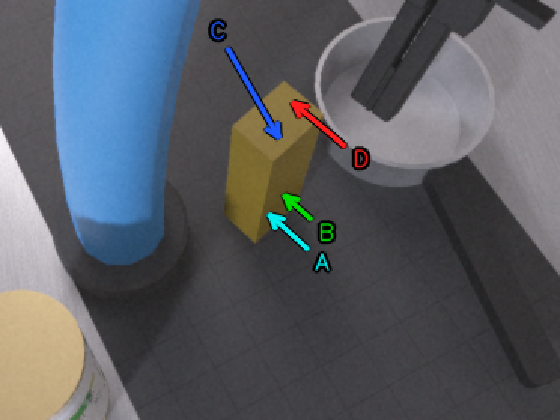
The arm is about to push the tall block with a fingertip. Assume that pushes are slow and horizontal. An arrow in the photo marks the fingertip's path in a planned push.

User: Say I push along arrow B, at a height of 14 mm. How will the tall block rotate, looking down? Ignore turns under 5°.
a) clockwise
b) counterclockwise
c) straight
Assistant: b
